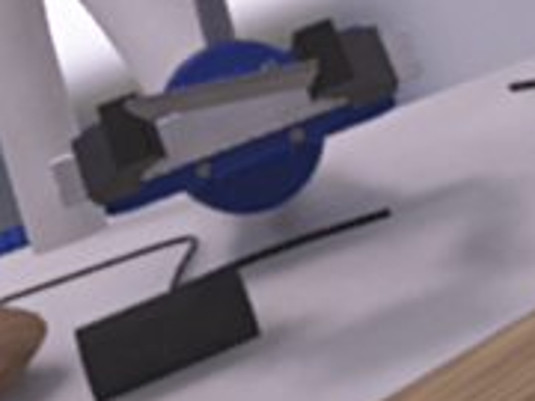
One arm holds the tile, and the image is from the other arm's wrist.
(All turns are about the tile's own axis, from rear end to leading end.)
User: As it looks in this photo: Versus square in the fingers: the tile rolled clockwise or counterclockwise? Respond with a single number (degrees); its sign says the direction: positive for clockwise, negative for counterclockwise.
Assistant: 9
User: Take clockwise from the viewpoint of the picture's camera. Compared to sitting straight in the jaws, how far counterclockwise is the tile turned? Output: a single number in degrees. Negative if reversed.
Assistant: -9
